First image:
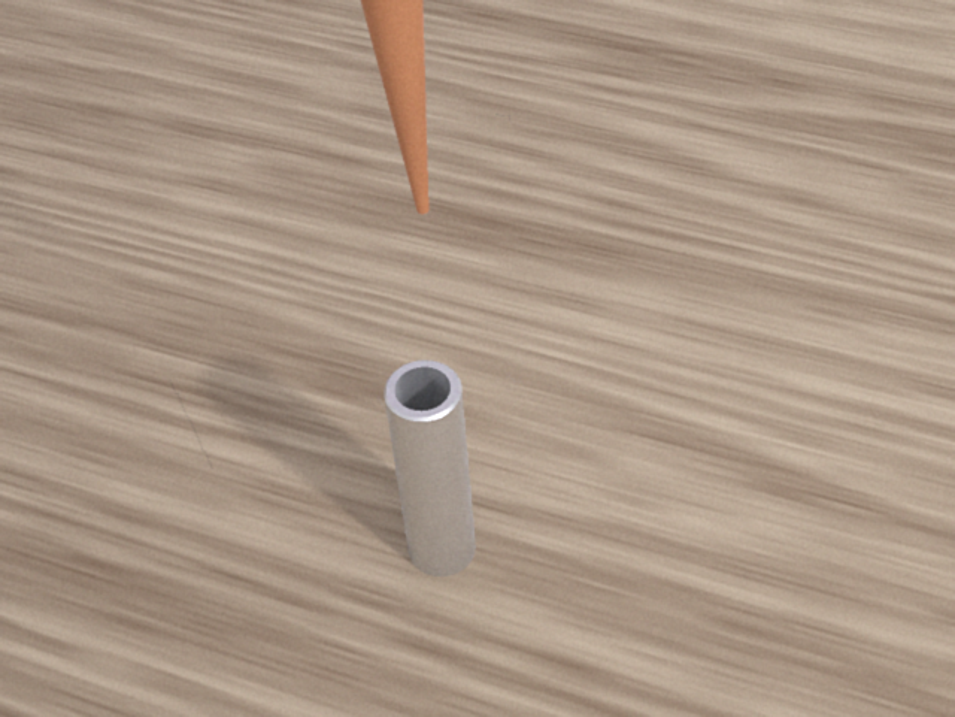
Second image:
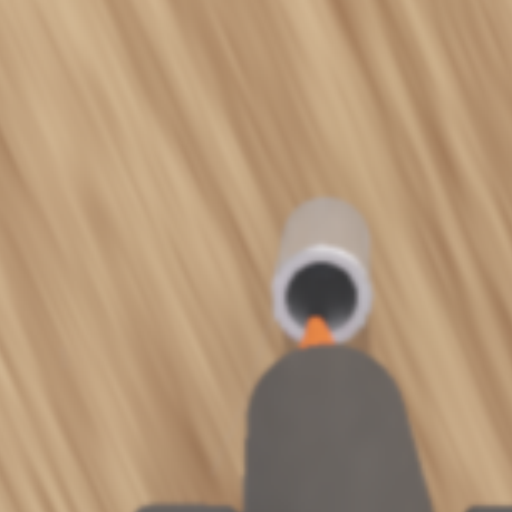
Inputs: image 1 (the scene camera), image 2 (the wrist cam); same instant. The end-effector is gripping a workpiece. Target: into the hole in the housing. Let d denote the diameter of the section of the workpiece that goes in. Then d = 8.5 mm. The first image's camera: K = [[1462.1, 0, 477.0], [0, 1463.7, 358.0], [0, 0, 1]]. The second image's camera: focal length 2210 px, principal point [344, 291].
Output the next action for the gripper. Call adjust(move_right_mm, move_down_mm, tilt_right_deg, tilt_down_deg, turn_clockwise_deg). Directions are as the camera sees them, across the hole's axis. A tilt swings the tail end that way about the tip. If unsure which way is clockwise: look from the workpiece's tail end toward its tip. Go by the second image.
adjust(0.0, 4.7, -2, 0, 0)
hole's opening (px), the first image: [422, 388]
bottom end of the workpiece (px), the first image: [422, 209]
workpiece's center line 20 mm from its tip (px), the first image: [406, 99]
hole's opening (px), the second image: [321, 297]
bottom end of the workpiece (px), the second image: [315, 325]
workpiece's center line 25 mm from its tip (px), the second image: [321, 375]
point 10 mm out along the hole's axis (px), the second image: [320, 312]
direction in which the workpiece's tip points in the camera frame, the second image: [-0.03, -0.17, 0.98]
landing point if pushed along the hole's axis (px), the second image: [321, 259]
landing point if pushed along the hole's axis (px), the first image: [443, 404]
